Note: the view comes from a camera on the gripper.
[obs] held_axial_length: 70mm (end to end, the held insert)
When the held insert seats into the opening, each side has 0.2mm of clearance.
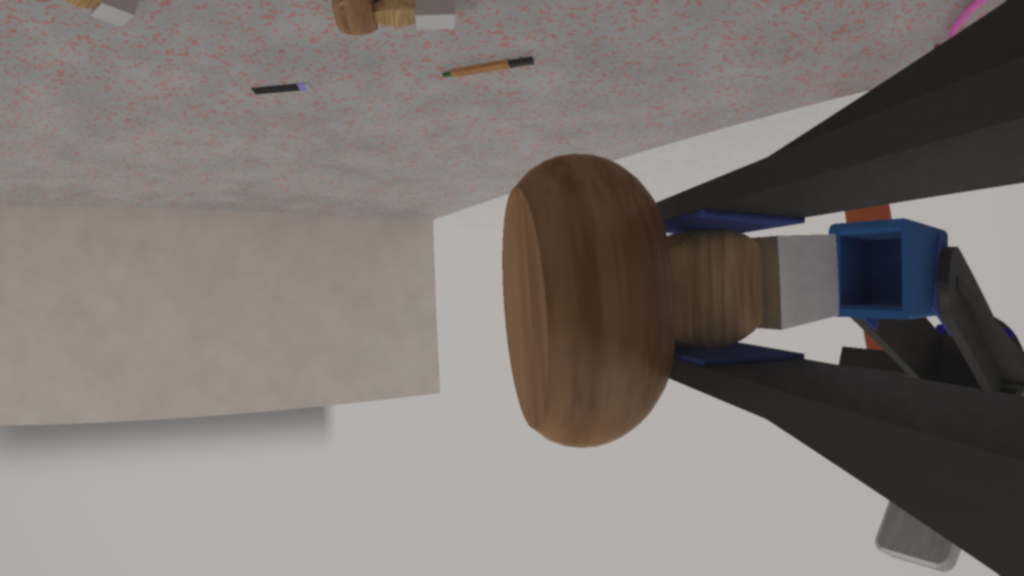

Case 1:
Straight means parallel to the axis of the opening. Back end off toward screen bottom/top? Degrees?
Toward screen bottom, 5°
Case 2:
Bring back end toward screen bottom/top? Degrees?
Toward screen top, 5°
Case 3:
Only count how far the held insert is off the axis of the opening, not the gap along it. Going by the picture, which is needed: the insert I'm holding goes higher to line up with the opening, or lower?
higher
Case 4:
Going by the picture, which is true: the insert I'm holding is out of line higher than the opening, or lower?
lower
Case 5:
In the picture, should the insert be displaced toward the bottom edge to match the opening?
No
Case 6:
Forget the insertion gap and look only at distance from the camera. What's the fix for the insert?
Move it toward the camera.
